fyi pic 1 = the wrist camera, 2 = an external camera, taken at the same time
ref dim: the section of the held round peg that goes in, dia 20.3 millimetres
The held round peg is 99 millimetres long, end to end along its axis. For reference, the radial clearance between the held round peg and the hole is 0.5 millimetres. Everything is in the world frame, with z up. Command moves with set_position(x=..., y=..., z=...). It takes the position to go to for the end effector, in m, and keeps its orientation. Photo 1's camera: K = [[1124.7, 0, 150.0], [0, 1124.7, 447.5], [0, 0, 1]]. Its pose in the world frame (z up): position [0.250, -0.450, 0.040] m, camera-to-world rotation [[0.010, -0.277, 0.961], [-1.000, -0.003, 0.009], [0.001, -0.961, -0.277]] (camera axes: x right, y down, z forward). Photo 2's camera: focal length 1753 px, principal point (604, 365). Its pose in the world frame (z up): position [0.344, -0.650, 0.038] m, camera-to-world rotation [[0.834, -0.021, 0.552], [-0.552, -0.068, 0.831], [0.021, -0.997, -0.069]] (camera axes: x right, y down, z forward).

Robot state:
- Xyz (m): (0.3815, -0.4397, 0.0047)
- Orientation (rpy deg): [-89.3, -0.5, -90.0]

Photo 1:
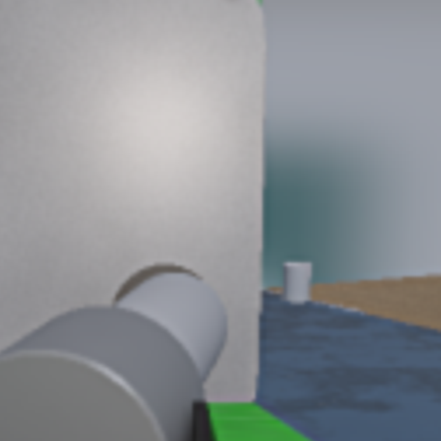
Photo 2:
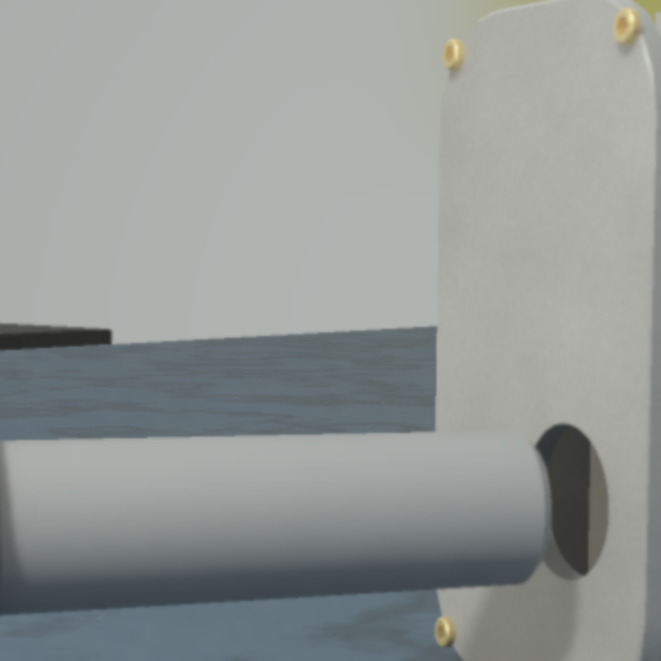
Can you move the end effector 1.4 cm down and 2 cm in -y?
set_position(x=0.3815, y=-0.4597, z=-0.0093)
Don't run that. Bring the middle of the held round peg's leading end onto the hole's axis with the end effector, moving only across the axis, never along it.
set_position(x=0.3815, y=-0.4376, z=0.0046)
